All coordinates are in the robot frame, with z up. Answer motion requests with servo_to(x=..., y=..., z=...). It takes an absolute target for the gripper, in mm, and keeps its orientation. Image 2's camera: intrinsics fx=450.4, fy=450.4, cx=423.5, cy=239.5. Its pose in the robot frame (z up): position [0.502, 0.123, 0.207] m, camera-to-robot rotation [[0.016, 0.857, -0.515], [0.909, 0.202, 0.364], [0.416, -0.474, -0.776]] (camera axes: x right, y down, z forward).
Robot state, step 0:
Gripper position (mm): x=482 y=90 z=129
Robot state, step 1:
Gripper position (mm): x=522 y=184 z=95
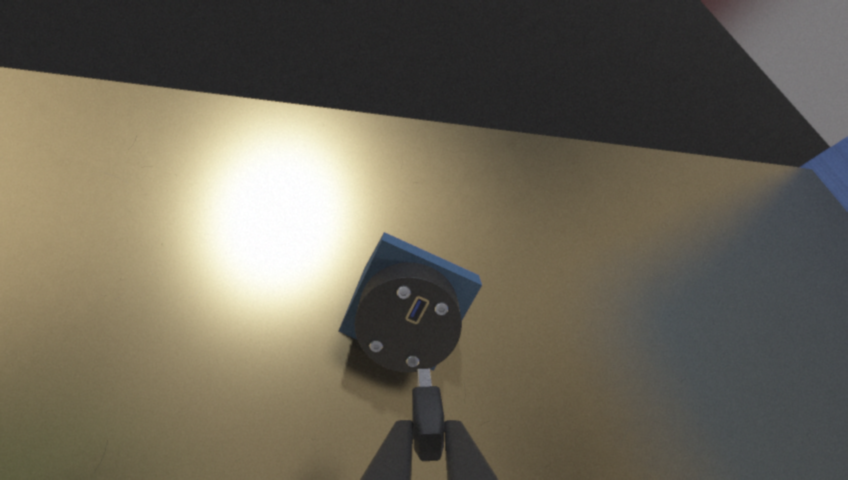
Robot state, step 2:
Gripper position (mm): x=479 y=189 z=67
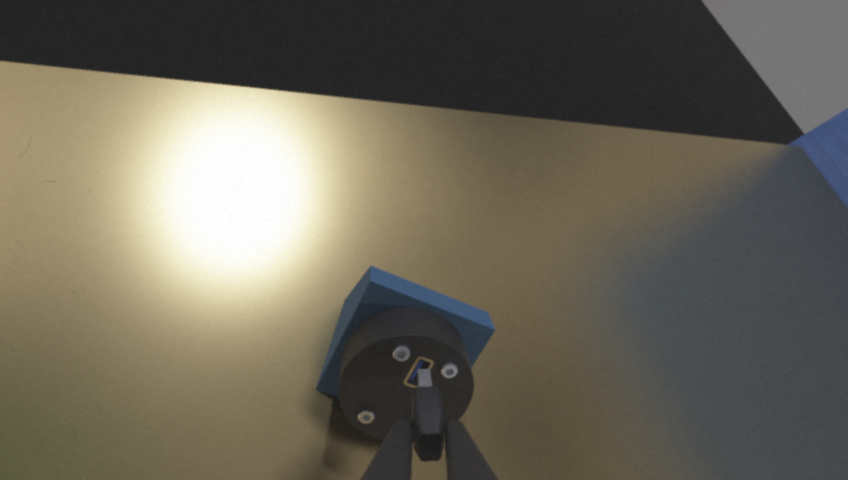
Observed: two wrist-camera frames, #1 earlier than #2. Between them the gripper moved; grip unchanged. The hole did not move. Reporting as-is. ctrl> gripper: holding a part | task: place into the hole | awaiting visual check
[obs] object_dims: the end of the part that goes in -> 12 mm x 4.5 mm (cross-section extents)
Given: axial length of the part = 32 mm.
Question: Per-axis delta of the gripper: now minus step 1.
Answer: x=-43 y=5 z=-28
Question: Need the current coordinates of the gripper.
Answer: x=479 y=189 z=67
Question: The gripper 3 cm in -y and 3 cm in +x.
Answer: servo_to(x=509, y=159, z=67)
